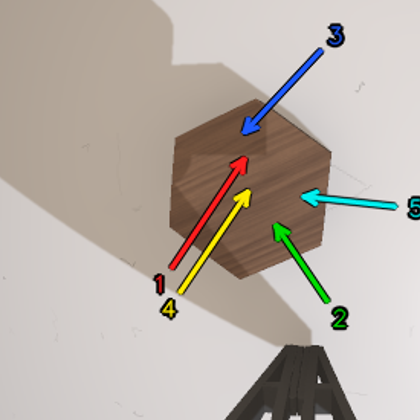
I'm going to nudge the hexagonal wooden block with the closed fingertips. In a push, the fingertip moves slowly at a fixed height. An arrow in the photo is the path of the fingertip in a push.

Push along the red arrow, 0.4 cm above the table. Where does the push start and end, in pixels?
From (172, 267) to (244, 159)

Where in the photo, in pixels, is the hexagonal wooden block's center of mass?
(252, 188)

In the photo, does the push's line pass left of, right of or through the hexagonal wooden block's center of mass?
Left of it

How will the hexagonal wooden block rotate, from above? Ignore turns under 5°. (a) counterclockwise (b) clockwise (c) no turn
b
